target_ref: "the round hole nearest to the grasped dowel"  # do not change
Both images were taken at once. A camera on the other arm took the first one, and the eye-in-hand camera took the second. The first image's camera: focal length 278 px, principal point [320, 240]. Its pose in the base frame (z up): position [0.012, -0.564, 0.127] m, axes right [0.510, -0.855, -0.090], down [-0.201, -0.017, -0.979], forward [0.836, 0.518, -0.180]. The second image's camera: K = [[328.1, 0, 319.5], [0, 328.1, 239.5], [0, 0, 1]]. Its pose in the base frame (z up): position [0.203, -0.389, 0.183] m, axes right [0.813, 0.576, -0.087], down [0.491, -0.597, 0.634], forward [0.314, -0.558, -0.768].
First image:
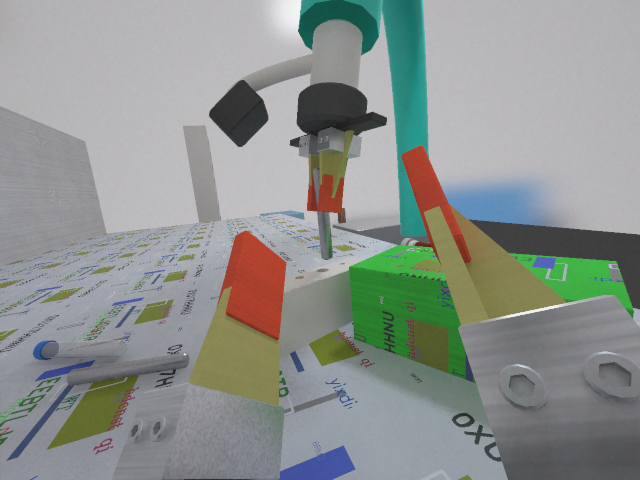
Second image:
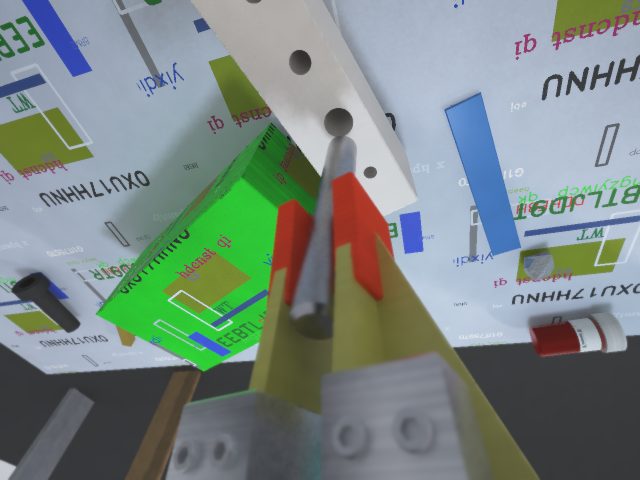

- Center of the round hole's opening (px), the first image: [322, 270]
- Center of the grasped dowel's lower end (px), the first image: [327, 258]
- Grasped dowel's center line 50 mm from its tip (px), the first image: [322, 206]
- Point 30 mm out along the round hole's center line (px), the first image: [319, 239]
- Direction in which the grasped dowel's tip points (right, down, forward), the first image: [0.09, 0.97, 0.21]
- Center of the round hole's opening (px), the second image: [338, 122]
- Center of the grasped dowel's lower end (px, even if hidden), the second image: [342, 148]
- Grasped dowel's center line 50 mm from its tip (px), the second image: [331, 224]
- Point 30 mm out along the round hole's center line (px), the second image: [334, 155]
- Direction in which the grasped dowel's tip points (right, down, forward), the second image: [0.11, -0.63, 0.77]
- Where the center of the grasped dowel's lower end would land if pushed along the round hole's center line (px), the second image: [343, 138]
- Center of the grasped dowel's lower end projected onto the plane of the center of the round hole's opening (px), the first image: [328, 268]
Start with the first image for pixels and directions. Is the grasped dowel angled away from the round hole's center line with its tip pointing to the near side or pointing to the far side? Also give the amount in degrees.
Far side, 2°
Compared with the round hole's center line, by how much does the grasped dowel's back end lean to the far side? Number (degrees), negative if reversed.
-2
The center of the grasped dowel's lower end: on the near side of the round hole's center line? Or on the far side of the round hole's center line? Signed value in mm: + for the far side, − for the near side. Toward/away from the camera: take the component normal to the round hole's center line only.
+3
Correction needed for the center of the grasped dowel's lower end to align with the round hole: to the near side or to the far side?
Near side
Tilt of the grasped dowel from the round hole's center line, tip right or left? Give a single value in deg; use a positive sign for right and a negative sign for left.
0
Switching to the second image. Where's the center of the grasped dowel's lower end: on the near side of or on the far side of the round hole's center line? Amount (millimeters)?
Far side, 6 mm
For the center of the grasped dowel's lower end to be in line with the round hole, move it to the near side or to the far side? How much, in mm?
Near side, 6 mm
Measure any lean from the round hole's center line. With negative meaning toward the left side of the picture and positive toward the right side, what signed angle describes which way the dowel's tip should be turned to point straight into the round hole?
-2°
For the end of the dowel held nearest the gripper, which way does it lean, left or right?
left
